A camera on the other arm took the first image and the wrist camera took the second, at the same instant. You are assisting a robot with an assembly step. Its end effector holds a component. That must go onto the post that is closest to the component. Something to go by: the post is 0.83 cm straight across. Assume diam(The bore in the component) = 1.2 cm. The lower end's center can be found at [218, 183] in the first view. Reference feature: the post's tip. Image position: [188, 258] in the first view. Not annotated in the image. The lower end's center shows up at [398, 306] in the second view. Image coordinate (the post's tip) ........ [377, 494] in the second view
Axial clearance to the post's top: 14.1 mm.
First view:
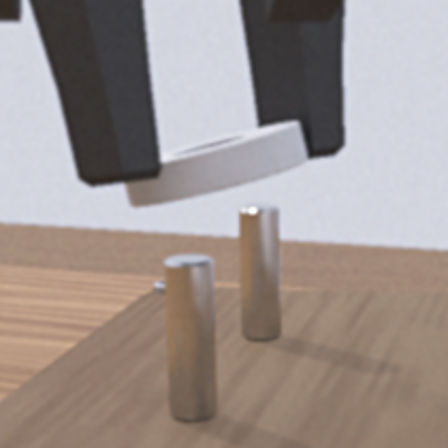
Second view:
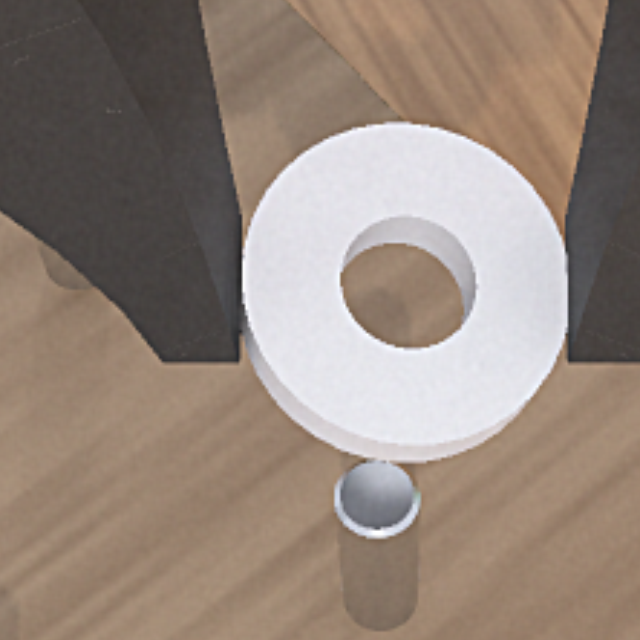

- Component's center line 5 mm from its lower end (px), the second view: [406, 286]
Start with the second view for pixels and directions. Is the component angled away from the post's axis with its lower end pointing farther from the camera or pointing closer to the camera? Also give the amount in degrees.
10° farther
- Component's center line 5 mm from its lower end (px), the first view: [210, 152]
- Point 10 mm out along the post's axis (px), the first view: [186, 199]
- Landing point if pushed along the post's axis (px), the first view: [221, 270]
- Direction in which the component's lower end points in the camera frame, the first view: [0.26, 0.96, 0.12]
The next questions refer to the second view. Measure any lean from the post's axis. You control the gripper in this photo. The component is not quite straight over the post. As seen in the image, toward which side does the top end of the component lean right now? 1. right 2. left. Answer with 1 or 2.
1
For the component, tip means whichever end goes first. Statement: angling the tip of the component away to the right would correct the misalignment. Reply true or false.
true
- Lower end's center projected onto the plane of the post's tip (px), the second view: [398, 380]
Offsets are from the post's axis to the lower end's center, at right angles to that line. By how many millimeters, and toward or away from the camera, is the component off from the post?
12.1 mm away from the camera.
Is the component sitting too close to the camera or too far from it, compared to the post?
Too far
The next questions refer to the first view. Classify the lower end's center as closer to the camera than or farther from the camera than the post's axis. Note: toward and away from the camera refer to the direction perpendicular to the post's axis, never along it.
Closer
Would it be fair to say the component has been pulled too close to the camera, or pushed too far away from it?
pulled
